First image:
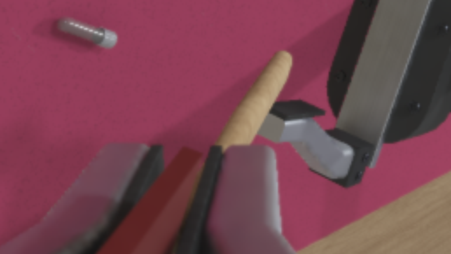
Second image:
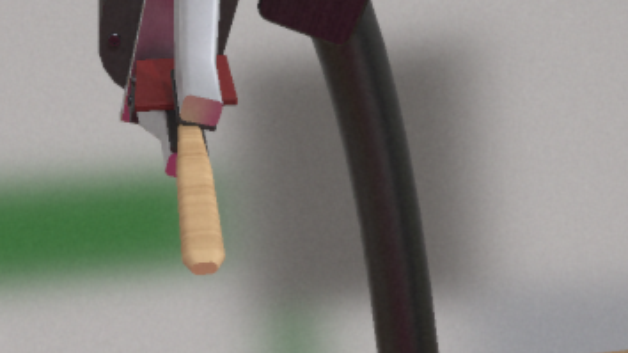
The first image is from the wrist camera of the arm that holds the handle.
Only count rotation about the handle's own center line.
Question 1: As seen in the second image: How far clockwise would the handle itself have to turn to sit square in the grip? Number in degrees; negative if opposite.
18
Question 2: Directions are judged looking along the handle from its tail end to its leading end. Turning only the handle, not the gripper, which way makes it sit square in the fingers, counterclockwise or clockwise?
Counterclockwise
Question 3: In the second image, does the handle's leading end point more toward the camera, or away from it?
Toward
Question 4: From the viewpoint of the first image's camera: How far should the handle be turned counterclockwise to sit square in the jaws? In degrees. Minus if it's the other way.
18
